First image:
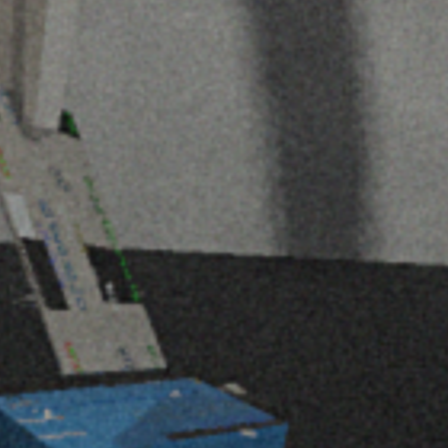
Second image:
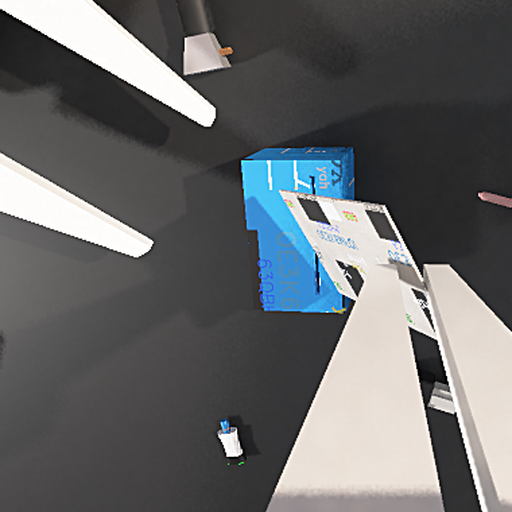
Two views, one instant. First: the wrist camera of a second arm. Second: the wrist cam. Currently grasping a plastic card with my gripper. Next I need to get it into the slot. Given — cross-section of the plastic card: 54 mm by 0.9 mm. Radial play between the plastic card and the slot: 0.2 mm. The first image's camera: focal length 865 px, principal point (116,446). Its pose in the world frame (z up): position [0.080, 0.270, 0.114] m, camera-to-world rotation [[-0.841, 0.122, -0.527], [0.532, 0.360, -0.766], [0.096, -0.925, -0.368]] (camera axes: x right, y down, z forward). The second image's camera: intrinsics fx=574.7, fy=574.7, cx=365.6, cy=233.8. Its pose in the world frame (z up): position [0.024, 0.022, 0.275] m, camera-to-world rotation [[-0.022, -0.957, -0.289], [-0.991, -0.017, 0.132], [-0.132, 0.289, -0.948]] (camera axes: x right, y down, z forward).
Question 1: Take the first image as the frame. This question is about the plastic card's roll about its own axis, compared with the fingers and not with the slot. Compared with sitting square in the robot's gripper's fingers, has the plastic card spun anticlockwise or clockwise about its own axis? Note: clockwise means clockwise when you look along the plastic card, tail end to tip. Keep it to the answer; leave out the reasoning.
anticlockwise

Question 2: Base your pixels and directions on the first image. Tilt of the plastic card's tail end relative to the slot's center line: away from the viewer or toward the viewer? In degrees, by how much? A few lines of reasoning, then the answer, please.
If it were straight, the plastic card would be seen about 73° from end-on
It's seen about 100° from end-on
Its tail end leans 100 - 73 = 27° away from the viewer, so its tip points toward the viewer
Answer: away, 27°

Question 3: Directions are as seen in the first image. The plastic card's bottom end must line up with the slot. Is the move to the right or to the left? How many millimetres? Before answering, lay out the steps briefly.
Tip at (119,370), slot at (116,400)
Gap along the axis ≈ 8.8 mm
Pushed straight in, it lands at (116,400)
Its miss has a component of 0.3 px to the right
Scale that way ≈ 3.55 px/mm
Offset = 0.3 / 3.55 = 0.1 mm
Answer: left, 0.1 mm

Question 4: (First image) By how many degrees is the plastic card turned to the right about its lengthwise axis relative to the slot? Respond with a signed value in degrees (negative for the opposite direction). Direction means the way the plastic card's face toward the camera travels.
+28

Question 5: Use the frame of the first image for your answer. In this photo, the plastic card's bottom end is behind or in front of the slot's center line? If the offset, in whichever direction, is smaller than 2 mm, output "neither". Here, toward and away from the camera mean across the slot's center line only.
neither
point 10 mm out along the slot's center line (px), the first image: (119,366)
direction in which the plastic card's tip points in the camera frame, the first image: [0.34, 0.94, -0.09]
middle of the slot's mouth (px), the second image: (315,236)
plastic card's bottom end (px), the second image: (310,242)
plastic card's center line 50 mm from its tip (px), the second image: (365,261)
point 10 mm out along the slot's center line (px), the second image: (310,243)
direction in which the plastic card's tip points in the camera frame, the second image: [-0.48, -0.12, 0.87]
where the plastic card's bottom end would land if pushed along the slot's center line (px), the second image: (315,236)

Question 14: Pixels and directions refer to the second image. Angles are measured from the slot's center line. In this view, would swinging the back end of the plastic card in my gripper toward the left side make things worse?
No

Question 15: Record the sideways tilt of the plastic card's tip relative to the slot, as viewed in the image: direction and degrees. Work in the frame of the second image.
Left, 36°
